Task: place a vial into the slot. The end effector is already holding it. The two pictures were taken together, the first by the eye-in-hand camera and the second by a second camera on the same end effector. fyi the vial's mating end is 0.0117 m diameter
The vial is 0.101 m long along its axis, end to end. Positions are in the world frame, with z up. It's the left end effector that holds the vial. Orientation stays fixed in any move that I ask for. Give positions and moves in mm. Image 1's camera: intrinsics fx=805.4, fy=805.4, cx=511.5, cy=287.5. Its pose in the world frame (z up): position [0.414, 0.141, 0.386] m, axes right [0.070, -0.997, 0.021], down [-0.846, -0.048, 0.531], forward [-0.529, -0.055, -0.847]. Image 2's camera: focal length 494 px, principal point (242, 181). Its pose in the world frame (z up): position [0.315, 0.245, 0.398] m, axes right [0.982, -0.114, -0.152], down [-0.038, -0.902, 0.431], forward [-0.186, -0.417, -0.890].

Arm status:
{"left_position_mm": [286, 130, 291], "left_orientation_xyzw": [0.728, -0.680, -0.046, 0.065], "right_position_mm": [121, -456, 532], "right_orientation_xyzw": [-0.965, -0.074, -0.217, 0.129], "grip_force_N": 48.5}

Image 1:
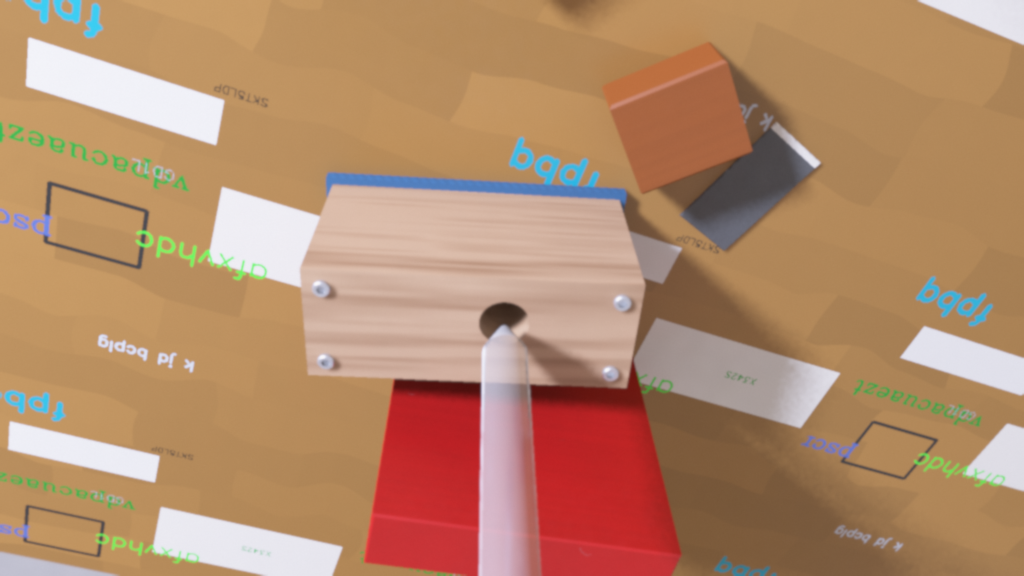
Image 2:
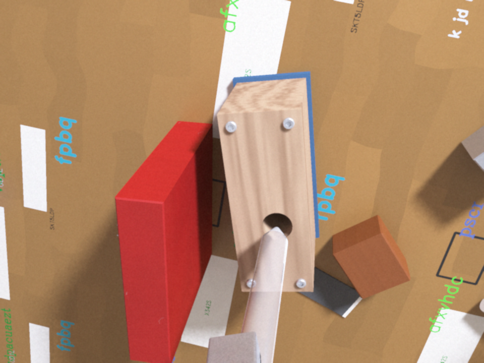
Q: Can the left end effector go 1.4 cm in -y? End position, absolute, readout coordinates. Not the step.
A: [286, 116, 291]
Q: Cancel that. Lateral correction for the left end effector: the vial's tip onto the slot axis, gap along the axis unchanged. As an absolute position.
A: [286, 130, 291]
